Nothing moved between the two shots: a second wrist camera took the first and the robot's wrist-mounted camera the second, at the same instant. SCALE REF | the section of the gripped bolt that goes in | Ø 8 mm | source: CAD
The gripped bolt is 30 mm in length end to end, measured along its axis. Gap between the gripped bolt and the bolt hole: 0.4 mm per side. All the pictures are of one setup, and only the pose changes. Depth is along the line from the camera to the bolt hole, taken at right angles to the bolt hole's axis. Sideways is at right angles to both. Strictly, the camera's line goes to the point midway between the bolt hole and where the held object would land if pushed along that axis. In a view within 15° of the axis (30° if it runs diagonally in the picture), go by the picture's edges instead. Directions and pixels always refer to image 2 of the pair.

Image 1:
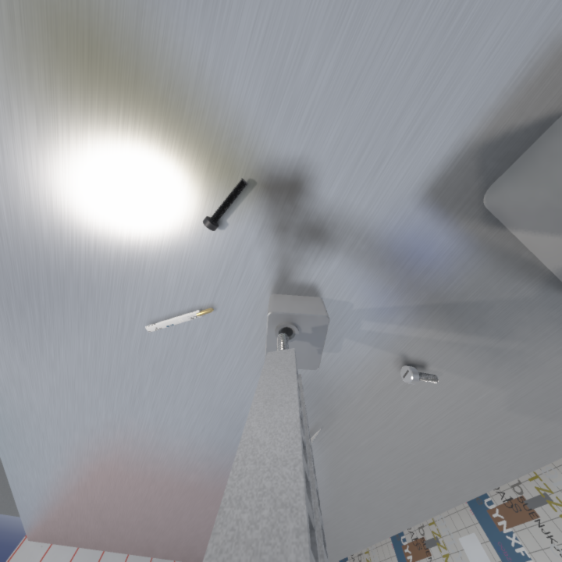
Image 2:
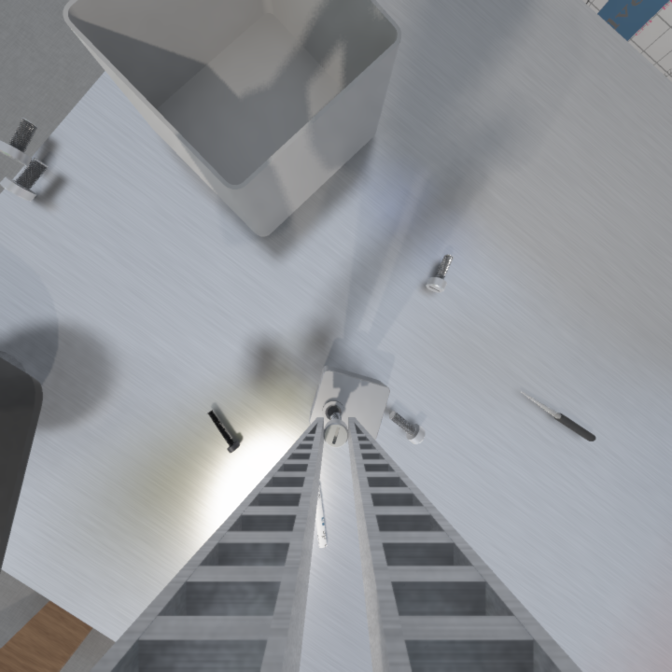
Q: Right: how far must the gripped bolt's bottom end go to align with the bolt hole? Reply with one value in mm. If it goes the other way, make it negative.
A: -1.3
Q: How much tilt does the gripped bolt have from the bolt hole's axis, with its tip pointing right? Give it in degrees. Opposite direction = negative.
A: 4
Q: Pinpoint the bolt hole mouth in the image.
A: (333, 412)

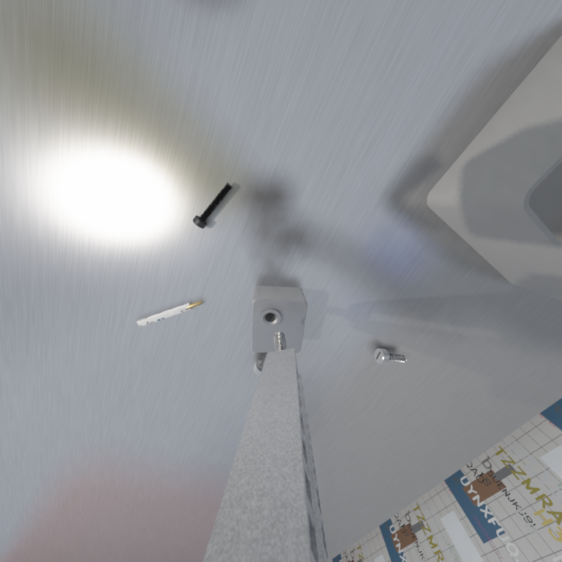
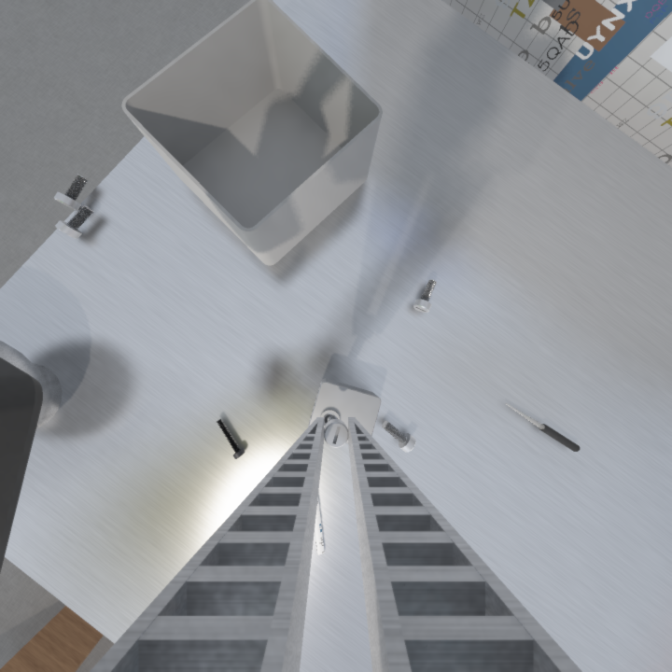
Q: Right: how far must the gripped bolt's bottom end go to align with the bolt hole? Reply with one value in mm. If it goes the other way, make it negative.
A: -2.3
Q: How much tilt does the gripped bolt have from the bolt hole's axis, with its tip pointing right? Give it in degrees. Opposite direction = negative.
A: -3
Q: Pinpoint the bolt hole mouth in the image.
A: (329, 420)

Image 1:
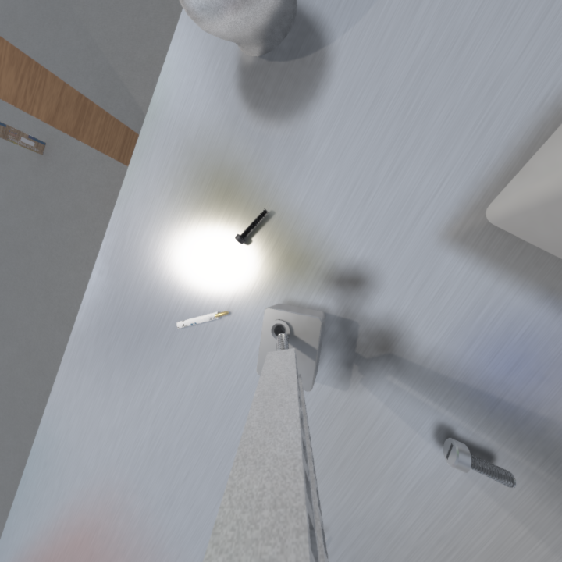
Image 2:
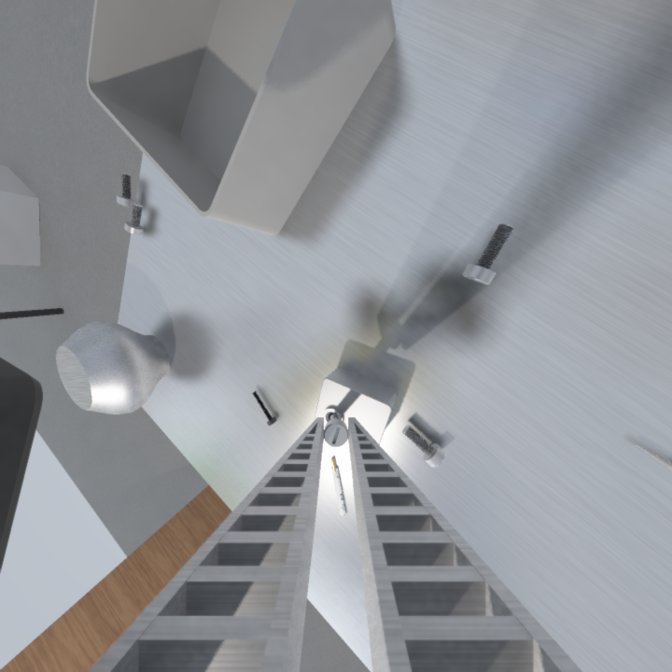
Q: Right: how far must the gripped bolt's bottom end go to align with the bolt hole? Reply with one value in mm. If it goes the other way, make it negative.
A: -1.5
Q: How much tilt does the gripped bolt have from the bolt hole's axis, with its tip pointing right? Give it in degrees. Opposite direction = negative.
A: -12
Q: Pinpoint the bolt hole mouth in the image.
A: (332, 418)

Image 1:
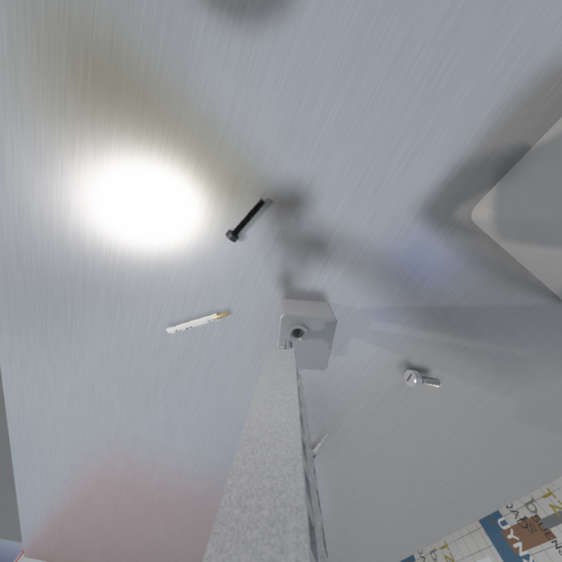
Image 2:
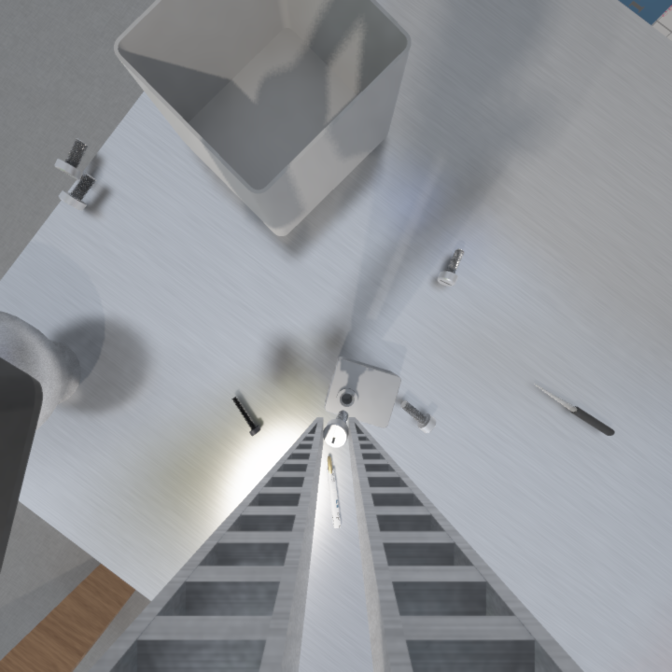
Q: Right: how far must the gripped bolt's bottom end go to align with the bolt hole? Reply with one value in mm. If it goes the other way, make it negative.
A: 4.3
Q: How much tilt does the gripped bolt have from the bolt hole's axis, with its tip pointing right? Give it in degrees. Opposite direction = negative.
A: 12
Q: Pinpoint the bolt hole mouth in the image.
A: (347, 399)

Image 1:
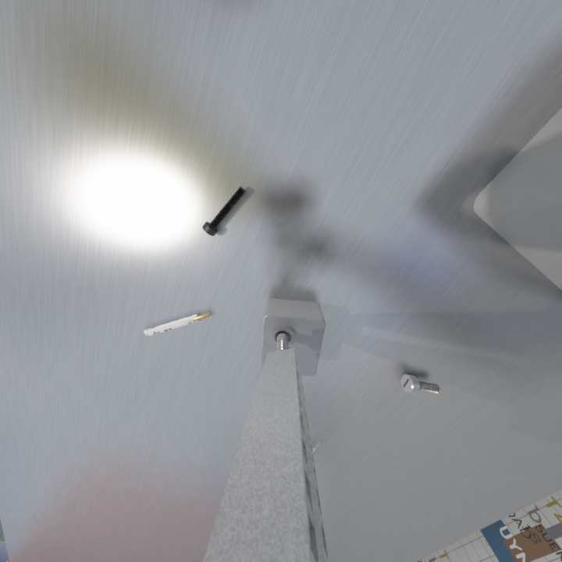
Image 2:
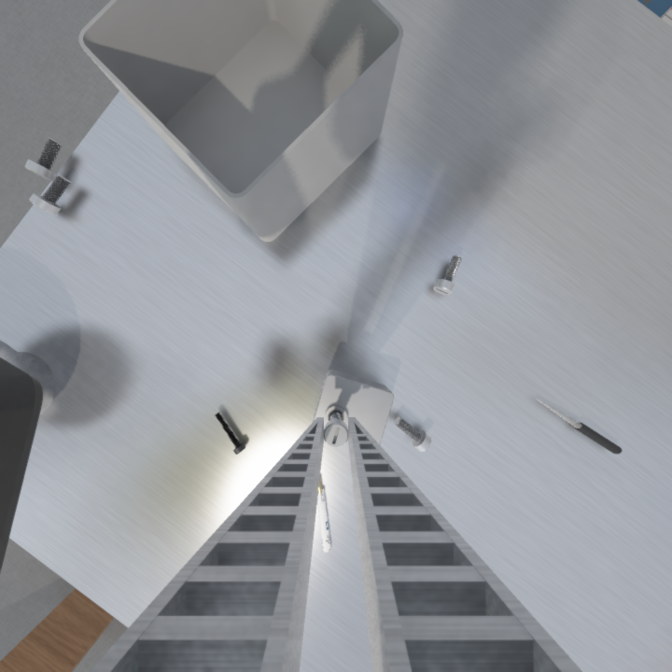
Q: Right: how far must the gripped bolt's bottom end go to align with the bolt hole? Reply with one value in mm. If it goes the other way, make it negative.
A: 0.0
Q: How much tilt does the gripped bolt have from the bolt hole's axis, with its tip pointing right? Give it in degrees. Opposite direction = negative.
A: 0
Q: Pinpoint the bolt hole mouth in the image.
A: (336, 417)
